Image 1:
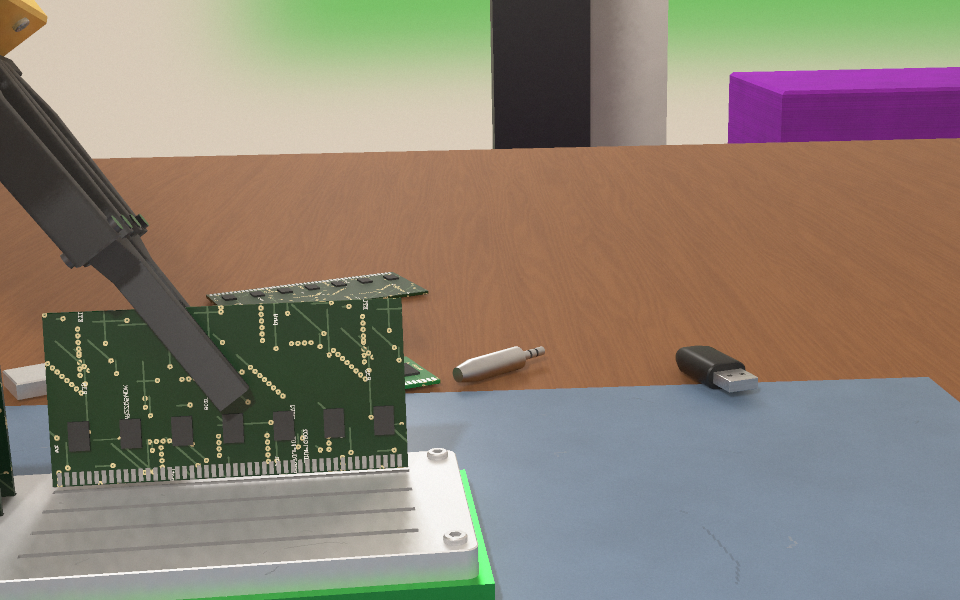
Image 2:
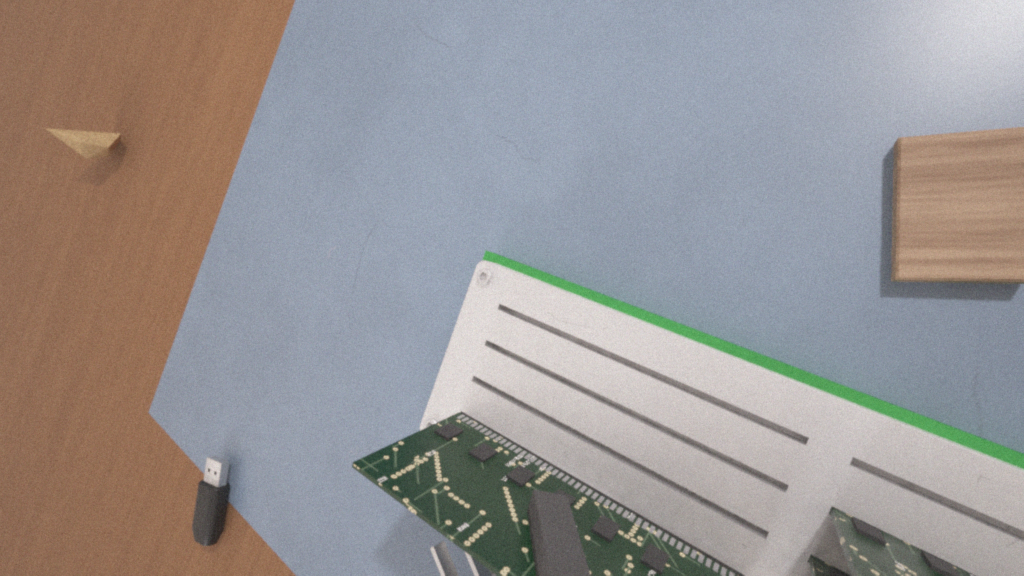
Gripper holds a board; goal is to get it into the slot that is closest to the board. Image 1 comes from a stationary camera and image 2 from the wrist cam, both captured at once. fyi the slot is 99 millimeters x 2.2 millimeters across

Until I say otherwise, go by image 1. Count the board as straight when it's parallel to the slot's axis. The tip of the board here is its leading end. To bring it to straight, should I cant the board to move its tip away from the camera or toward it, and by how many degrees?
Tip away from the camera, 10°
